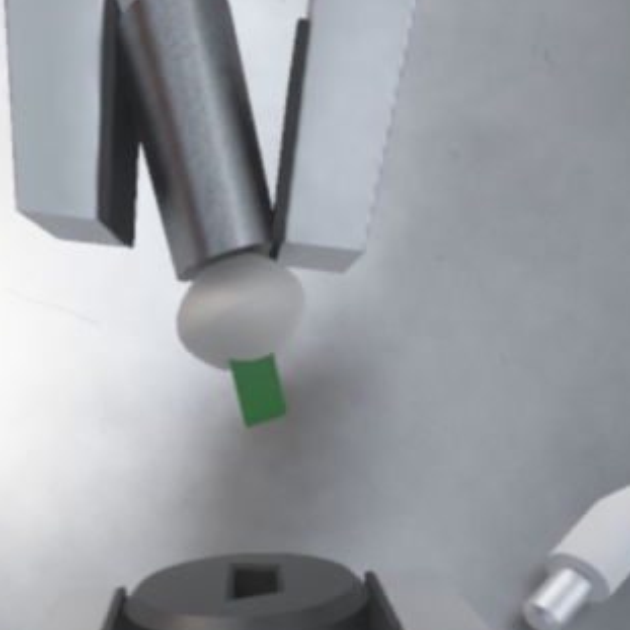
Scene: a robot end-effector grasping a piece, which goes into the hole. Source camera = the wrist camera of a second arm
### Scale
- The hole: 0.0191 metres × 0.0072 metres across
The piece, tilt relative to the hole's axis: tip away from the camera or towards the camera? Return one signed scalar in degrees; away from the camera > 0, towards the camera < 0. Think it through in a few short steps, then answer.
If it were straight, the piece would be seen about 86° from end-on
It's seen about 84° from end-on
Its tail end leans 86 - 84 = 2° towards the camera, so its tip points away from the camera
Final answer: 2
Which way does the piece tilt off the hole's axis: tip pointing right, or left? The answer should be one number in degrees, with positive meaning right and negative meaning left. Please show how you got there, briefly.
Tip at (264, 416)
30 mm back along its center line: (206, 172)
If it were straight, that would be at (254, 163)
The difference has a component of 48.3 px left
At about 7.96 px/mm, that's 48.3 / 7.96 = 6.1 mm
Its tail end leans asin(6.1 / 30) = 12° that way, so its tip points right
Final answer: 12
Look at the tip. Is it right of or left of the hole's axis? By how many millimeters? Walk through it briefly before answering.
Tip at (264, 416), hole at (255, 578)
Gap along the axis ≈ 24.4 mm
Pushed straight in, it lands at (271, 581)
Its miss has a component of 16.0 px right
Scale that way ≈ 6.33 px/mm
Offset = 16.0 / 6.33 = 2.5 mm
Final answer: 2.5 mm right
